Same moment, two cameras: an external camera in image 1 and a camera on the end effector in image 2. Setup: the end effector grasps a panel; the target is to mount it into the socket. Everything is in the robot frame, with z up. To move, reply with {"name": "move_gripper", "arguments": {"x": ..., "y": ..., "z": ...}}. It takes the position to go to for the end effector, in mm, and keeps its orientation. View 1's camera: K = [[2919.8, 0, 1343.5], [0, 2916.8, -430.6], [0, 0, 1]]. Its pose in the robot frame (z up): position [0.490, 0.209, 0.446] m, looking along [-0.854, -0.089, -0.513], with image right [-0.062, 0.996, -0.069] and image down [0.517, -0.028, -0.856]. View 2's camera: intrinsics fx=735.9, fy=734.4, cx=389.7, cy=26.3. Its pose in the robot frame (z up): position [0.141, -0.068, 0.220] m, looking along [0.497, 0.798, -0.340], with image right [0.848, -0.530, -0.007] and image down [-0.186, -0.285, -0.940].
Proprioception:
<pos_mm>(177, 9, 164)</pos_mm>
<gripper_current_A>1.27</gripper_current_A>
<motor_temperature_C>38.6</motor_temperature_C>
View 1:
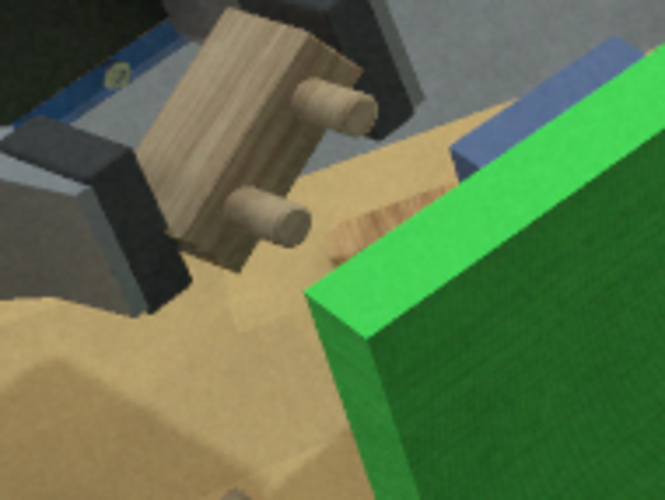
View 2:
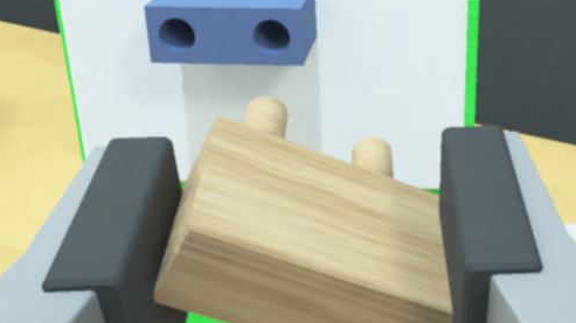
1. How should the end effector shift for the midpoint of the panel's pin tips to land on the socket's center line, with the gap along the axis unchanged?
{"name": "move_gripper", "arguments": {"x": 160, "y": 22, "z": 170}}
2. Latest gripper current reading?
1.27 A
